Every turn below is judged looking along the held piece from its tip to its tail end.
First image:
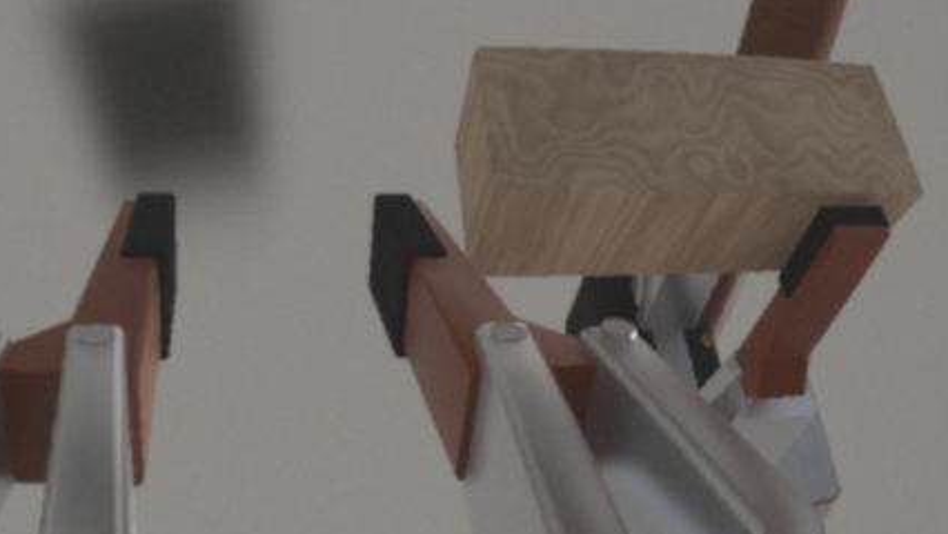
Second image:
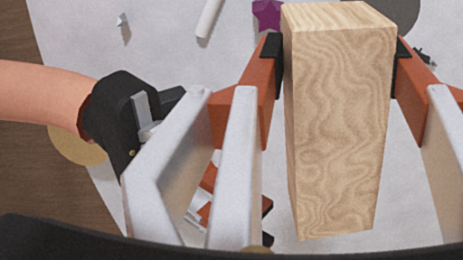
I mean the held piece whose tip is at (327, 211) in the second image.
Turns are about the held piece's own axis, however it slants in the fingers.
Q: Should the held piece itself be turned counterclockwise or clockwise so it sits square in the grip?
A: counterclockwise
